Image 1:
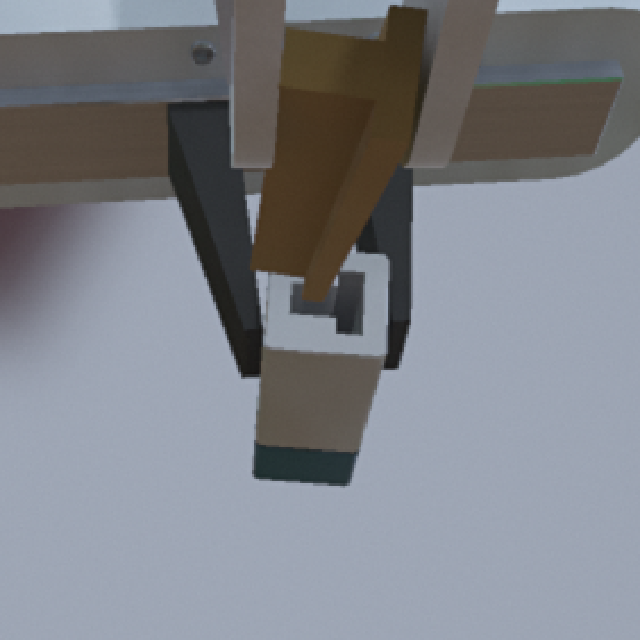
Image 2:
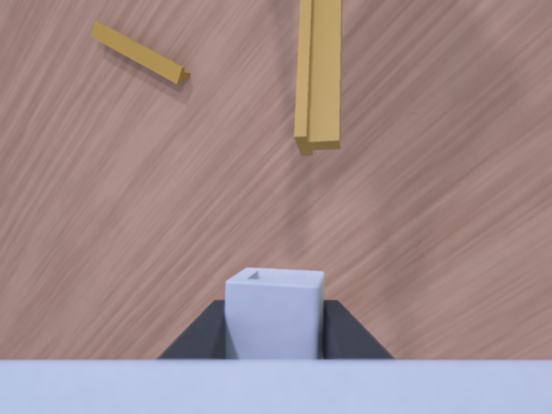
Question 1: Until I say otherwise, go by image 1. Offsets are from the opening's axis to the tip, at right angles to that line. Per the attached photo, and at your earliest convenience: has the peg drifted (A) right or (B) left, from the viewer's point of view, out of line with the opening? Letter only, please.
B

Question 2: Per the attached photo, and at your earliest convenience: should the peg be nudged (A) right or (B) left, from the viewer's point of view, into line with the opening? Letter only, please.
A

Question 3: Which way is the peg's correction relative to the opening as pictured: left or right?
Right

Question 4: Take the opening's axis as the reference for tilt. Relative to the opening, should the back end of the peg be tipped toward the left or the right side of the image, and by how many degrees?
Toward the left side, 3 degrees

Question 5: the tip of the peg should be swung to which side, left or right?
right

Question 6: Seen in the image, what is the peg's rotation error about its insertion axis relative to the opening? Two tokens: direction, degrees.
clockwise 4

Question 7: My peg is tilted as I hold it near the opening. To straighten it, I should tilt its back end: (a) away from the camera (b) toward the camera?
a

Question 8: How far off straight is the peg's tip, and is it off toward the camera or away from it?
21°, away from the camera

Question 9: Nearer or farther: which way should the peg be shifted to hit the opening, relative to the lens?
Farther

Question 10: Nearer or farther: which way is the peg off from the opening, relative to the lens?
Nearer
